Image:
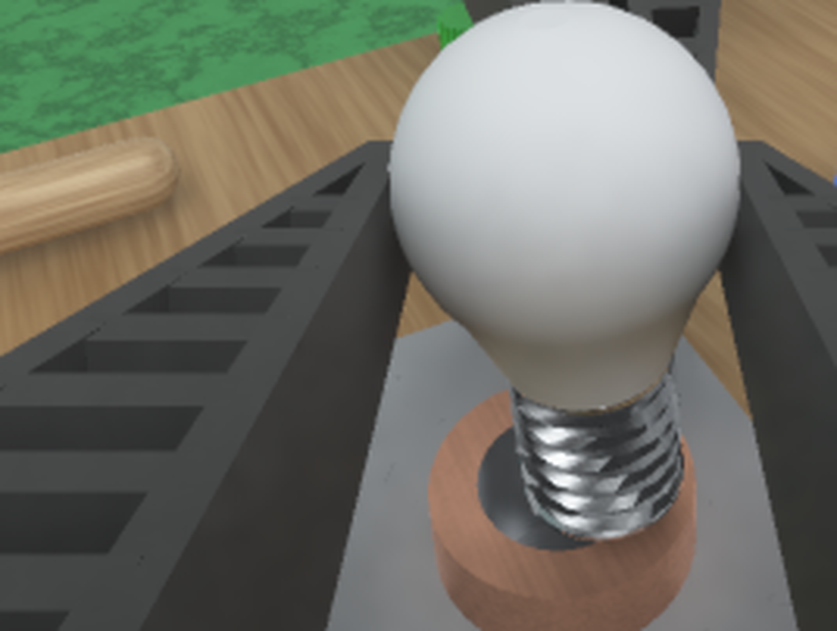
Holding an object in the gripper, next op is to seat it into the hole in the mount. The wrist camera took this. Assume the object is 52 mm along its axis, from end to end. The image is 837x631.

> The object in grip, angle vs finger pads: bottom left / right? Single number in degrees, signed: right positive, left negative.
6
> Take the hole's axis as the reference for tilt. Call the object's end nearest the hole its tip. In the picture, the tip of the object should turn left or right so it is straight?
left
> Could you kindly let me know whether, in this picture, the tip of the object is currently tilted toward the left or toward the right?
The tip is tilted toward the right.
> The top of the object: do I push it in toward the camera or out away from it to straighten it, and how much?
In toward the camera, 2 degrees
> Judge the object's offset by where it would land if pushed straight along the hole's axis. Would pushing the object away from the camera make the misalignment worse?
No
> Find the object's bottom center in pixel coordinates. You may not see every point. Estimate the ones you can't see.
(604, 476)
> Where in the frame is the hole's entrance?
(561, 475)
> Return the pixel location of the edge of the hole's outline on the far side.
(559, 410)
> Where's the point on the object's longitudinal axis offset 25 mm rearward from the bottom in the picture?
(578, 278)
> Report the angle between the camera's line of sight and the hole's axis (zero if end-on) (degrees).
42
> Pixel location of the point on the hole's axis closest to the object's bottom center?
(561, 467)
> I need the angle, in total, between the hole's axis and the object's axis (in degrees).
4
